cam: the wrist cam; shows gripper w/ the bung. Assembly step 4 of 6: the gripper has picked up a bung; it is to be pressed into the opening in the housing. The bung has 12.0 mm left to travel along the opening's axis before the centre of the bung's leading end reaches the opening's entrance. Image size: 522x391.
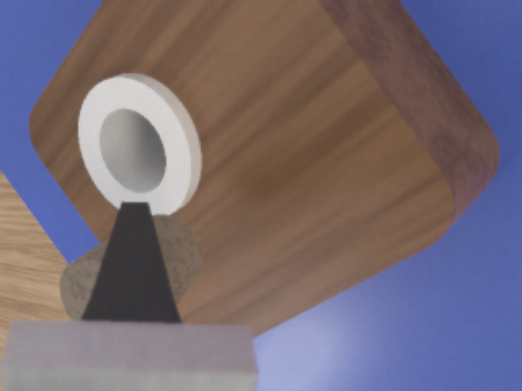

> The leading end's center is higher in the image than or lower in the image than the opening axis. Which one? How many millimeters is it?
21.0 mm lower
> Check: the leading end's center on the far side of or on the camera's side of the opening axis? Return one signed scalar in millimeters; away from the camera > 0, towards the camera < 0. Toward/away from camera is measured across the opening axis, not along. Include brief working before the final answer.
Leading end at (169, 248), opening at (131, 152)
Gap along the axis ≈ 12.0 mm
Pushed straight in, it lands at (204, 225)
Its miss has a component of 27.8 px towards the camera
Scale that way ≈ 3.41 px/mm
Offset = 27.8 / 3.41 = 8.2 mm
Answer: -8.2
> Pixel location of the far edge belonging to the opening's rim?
(107, 168)
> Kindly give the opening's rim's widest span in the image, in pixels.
88
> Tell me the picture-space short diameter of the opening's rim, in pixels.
61
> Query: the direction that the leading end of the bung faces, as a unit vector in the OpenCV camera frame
[0.54, -0.51, 0.67]
